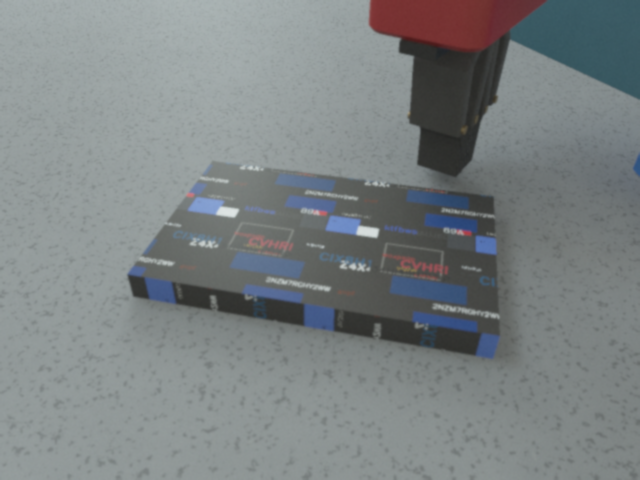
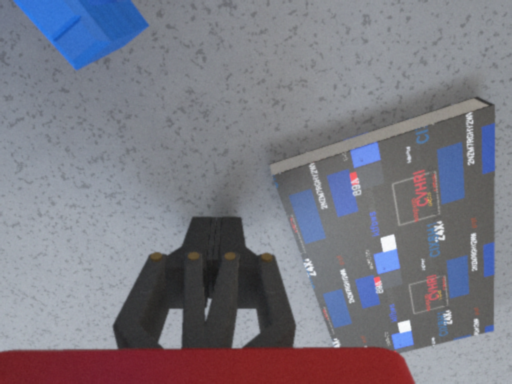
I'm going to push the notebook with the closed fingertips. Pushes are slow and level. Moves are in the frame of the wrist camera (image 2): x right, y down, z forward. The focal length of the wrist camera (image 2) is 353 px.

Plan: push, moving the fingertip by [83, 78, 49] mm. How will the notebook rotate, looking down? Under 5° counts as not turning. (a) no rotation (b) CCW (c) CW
b
